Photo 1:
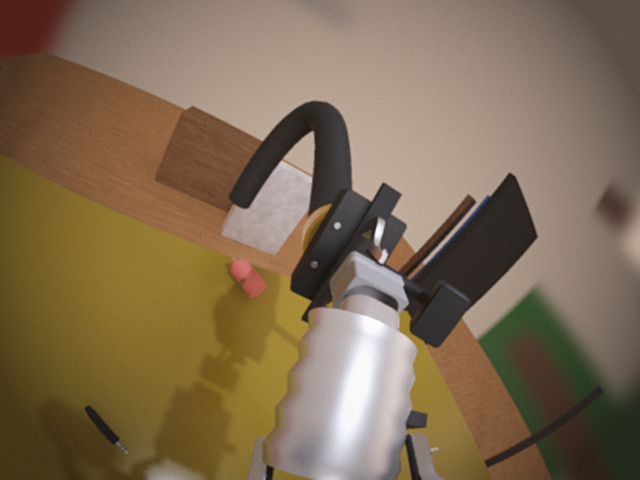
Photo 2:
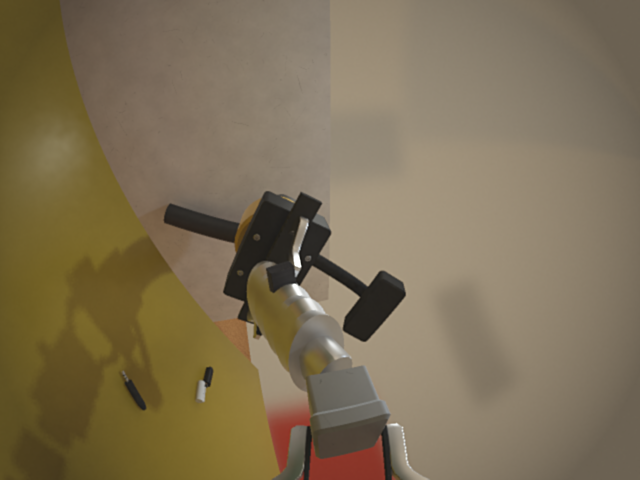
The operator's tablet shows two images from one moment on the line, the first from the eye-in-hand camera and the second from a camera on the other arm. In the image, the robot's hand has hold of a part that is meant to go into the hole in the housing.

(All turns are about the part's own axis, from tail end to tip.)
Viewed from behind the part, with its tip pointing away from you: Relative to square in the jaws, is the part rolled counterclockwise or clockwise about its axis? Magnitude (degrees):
29.2° clockwise
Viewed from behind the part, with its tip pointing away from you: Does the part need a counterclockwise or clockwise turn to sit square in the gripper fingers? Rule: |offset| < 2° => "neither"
Counterclockwise
